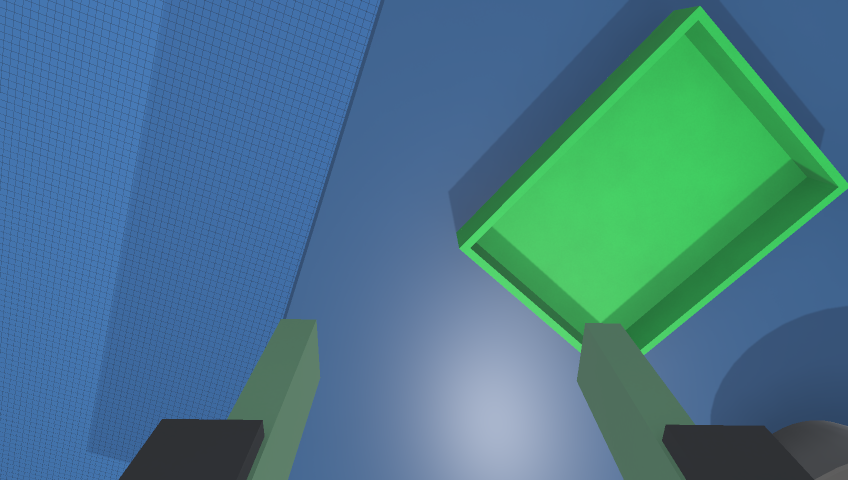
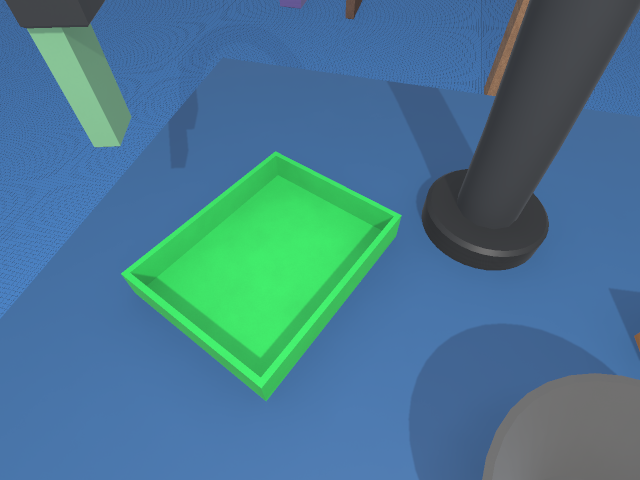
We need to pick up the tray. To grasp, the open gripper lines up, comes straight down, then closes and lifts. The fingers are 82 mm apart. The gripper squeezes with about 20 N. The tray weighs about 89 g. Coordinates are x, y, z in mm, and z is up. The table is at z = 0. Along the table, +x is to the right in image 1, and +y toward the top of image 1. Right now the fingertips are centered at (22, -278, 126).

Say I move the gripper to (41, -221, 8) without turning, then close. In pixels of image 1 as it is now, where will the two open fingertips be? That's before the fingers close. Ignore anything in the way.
(394, 117) and (559, 120)

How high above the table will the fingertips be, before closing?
8 mm

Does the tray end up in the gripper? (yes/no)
no

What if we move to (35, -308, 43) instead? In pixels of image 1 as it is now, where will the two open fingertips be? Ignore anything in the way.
(383, 307) and (550, 309)

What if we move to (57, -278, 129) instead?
(432, 352) and (696, 355)

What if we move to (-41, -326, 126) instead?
(146, 468) and (383, 470)

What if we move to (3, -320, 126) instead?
(272, 454) and (511, 457)

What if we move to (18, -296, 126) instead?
(309, 396) and (560, 399)

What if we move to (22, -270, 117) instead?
(322, 311) and (574, 315)

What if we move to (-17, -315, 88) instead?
(248, 375) and (447, 377)
